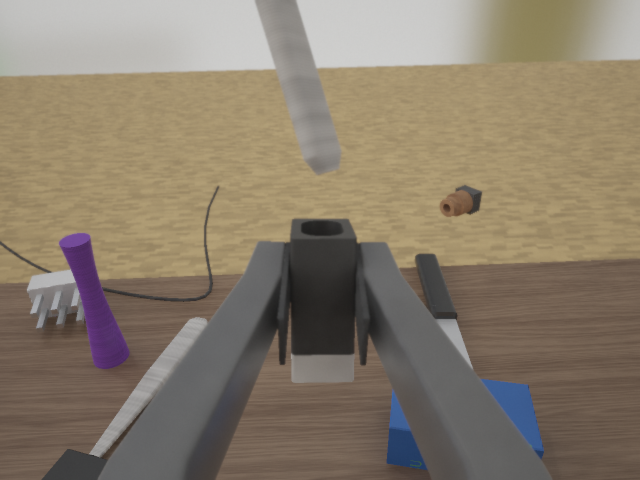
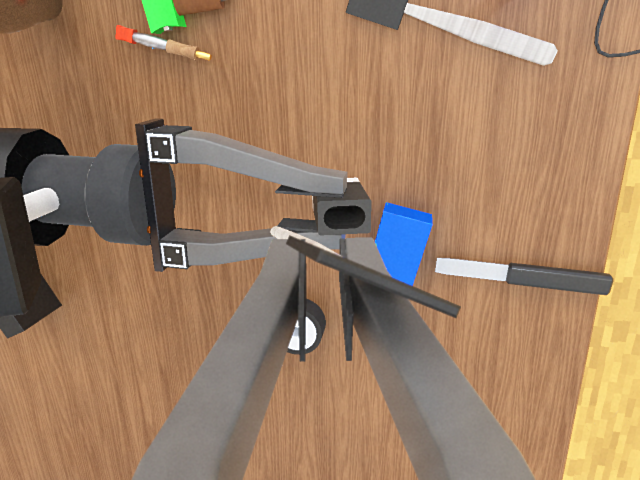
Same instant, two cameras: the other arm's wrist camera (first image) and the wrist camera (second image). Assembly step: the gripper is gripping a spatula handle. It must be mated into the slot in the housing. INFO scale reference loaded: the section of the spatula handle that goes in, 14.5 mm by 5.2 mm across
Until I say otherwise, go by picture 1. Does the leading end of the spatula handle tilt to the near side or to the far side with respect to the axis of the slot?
near side

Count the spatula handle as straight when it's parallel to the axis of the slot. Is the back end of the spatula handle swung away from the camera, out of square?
Yes

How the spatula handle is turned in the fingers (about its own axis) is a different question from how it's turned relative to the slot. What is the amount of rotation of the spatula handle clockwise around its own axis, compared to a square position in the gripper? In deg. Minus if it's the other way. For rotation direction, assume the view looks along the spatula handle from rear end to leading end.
24

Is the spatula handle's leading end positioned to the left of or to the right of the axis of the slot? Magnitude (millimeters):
right, 1.6 mm

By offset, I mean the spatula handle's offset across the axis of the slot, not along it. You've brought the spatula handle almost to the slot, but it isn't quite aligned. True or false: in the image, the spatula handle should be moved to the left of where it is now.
True

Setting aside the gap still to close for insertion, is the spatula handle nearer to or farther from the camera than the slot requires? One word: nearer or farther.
nearer

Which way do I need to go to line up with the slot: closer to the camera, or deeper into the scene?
Deeper into the scene.

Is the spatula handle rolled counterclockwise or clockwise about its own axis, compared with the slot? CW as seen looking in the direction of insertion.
clockwise

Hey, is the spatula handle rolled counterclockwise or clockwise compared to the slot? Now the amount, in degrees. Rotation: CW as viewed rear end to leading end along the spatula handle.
clockwise, 26°
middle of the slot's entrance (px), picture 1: [321, 227]
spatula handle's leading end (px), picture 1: [328, 171]
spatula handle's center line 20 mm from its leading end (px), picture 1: [302, 87]
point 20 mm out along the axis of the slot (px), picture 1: [322, 162]
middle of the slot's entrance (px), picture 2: [344, 217]
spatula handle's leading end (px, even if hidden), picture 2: [283, 234]
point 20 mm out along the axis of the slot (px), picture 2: [349, 230]
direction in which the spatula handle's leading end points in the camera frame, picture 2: [-0.21, -0.07, 0.98]
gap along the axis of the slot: 20.6 mm
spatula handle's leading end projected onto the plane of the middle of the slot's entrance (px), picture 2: [283, 220]
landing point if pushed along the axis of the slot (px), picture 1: [327, 256]
